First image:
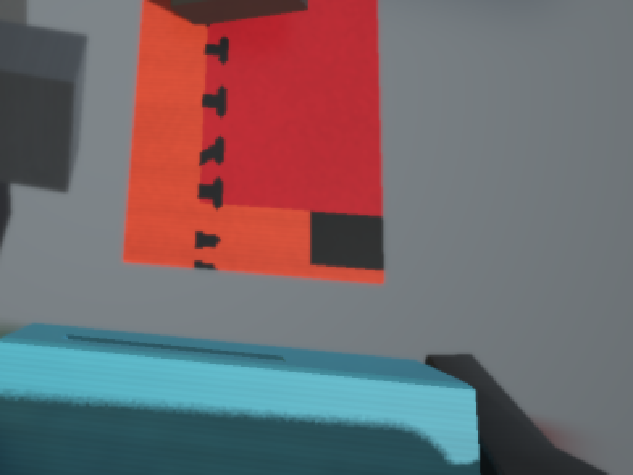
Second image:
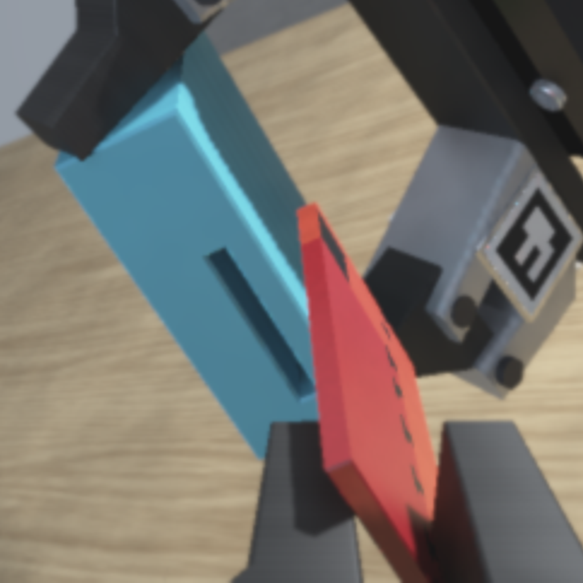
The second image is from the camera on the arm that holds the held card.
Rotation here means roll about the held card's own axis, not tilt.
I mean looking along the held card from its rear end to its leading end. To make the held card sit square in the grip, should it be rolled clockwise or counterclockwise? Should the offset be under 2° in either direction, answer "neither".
clockwise
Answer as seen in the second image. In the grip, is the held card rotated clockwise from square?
no
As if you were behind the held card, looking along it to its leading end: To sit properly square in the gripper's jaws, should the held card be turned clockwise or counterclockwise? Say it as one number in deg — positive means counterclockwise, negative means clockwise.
-28
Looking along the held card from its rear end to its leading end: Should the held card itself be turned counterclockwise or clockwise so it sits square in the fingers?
clockwise
